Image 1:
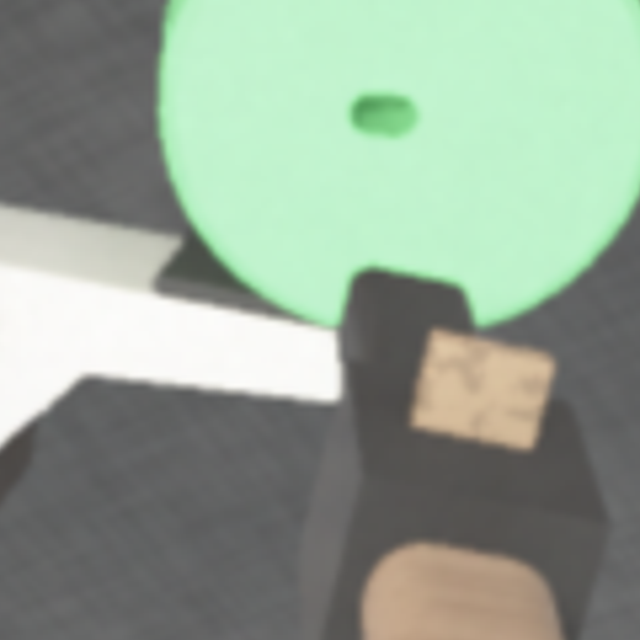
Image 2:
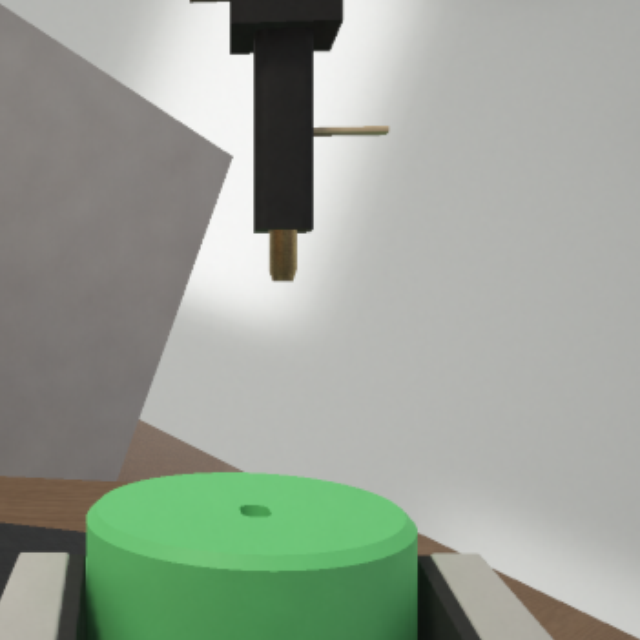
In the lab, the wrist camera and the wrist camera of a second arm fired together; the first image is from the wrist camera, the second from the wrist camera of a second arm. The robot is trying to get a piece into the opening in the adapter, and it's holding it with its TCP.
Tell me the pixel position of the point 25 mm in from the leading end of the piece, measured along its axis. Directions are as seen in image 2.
[282, 53]

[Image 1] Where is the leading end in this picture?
[396, 285]

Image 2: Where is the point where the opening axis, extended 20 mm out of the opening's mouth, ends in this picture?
[255, 329]

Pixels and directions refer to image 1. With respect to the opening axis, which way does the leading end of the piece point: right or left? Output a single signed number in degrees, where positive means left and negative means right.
0

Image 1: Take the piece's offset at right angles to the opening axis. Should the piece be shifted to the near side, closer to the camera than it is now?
Yes

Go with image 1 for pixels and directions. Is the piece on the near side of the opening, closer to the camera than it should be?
No

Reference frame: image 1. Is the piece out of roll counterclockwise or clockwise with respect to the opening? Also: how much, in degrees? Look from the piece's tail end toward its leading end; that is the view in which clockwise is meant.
Clockwise, 6°

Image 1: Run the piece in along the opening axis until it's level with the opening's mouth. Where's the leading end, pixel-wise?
[371, 152]

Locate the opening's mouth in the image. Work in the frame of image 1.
[383, 115]

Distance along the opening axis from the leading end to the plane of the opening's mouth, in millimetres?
25.2 mm

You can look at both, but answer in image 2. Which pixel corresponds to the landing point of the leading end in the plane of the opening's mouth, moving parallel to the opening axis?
[282, 512]

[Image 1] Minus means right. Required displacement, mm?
-1.4 mm

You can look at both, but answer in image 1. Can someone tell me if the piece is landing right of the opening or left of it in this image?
It's landing left of it.

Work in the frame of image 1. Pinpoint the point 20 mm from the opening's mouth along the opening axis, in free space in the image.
[404, 212]

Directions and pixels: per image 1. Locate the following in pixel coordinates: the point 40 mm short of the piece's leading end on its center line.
[457, 611]

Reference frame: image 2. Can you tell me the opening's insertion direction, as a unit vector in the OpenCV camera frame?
[0.00, 1.00, -0.01]

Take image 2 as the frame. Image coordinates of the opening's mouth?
[255, 510]

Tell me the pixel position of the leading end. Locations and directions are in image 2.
[282, 281]
